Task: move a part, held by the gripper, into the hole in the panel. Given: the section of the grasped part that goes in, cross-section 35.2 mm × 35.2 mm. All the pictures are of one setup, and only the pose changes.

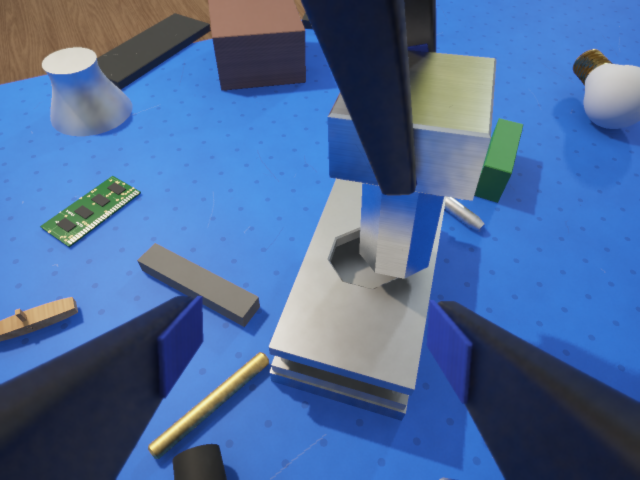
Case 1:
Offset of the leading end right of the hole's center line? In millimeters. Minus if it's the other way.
+14.5
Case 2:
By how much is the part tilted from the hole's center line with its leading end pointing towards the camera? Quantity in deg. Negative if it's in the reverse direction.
+2
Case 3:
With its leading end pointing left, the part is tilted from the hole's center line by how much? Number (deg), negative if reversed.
-4
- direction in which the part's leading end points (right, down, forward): [0.04, 0.67, 0.74]

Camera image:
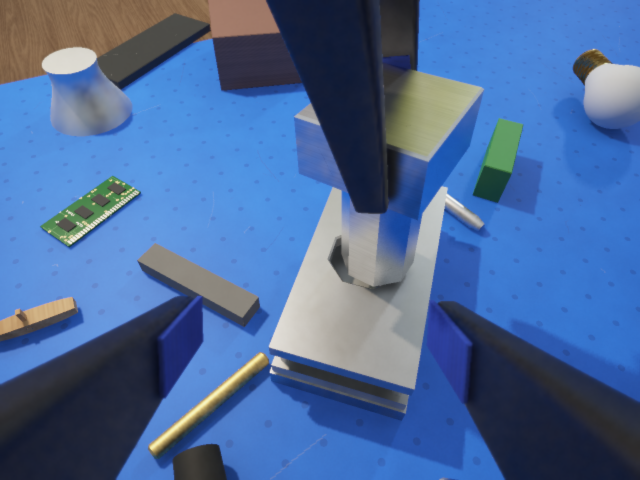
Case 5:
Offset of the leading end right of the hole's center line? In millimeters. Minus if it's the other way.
+6.0
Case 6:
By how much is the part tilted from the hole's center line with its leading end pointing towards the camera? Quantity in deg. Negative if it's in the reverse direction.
+3
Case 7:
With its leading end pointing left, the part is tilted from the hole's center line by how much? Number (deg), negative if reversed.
-4
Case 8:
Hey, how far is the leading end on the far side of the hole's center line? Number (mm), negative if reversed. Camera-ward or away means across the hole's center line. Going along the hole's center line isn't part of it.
-1.8
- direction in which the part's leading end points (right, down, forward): [0.03, 0.68, 0.73]

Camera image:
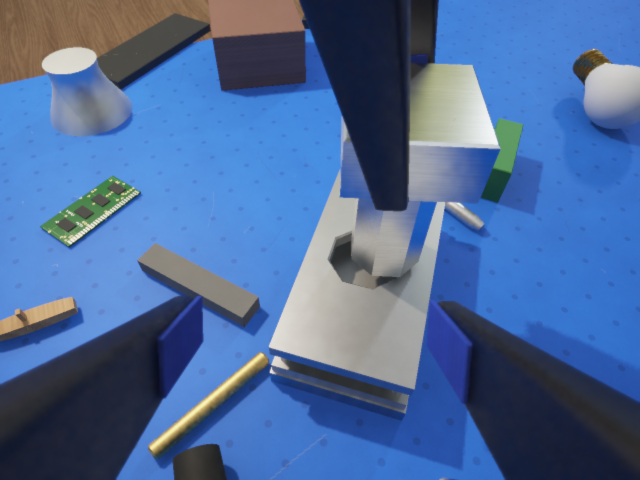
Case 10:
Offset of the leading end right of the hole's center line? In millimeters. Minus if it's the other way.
+8.8
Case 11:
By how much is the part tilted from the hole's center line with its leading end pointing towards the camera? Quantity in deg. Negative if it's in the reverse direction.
0
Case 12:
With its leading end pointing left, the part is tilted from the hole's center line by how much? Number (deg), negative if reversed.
0
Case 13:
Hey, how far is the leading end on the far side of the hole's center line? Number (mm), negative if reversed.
+4.4
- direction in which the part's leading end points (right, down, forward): [-0.02, 0.63, 0.77]

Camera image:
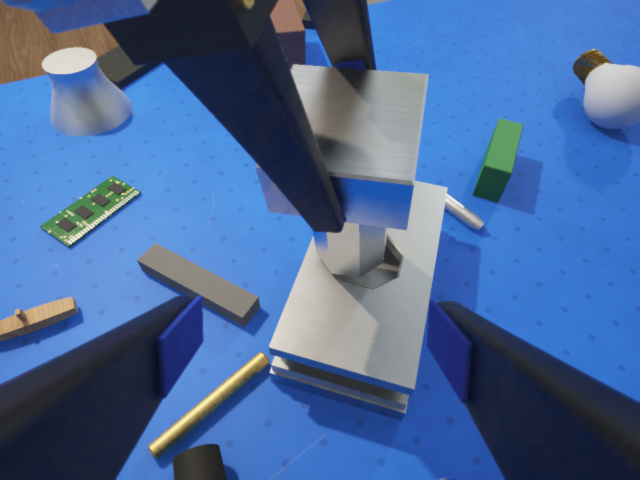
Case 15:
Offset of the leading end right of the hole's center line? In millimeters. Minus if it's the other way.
-8.4
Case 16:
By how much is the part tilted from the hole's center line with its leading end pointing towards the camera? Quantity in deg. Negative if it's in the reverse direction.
-9
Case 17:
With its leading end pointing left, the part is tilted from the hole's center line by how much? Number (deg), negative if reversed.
-4
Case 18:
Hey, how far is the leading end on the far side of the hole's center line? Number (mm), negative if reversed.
+1.3
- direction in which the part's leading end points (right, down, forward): [0.08, 0.52, 0.85]

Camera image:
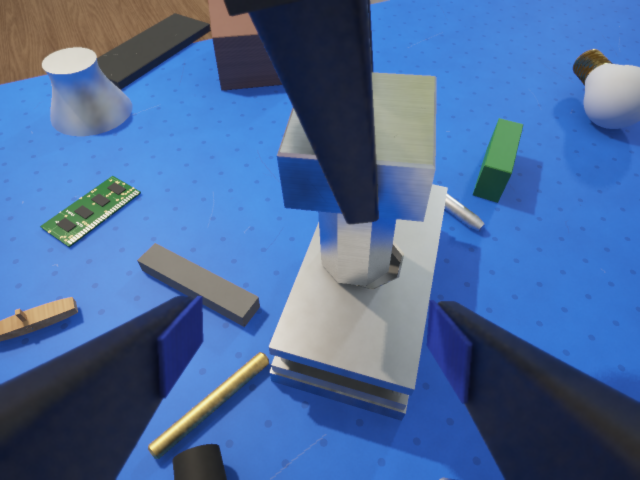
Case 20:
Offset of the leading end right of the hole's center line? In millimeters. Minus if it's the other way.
-5.1
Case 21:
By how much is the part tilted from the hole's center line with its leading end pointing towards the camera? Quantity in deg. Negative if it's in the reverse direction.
-2
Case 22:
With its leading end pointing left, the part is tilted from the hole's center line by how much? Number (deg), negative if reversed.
-3
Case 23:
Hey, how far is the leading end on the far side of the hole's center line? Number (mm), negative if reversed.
-2.7
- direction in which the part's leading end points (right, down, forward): [0.04, 0.61, 0.79]
